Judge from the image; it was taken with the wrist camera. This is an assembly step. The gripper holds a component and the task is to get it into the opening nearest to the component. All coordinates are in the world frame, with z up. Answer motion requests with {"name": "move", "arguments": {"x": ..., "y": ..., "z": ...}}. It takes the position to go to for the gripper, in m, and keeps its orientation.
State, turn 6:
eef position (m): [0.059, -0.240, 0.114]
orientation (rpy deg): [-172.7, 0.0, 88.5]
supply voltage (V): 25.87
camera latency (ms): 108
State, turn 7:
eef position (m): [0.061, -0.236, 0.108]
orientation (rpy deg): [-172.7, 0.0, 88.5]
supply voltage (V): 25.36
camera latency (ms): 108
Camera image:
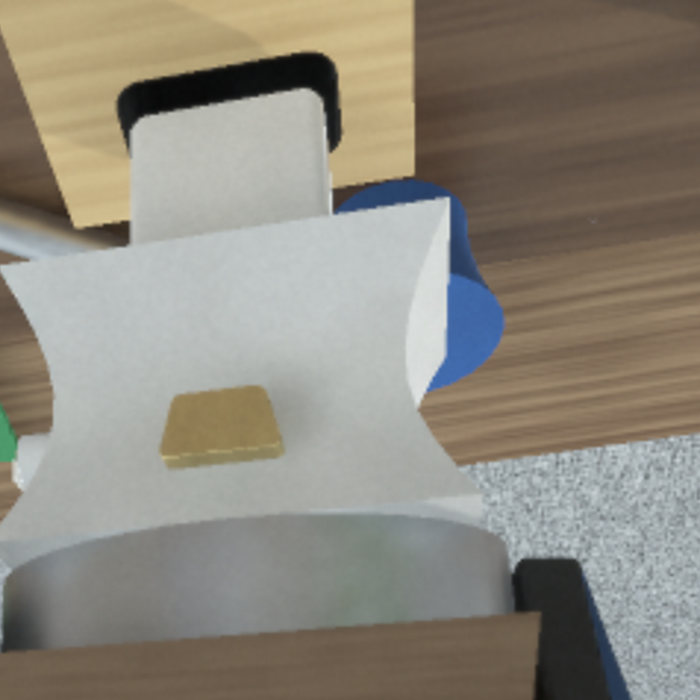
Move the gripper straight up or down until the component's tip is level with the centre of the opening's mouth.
{"name": "move", "arguments": {"x": 0.061, "y": -0.236, "z": 0.105}}
